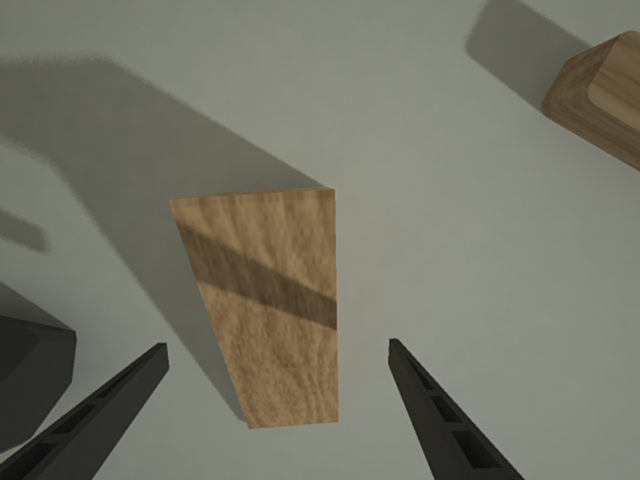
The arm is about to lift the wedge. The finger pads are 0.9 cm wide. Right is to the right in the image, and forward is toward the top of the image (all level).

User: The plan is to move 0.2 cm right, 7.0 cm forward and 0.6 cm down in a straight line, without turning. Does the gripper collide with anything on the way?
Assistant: No
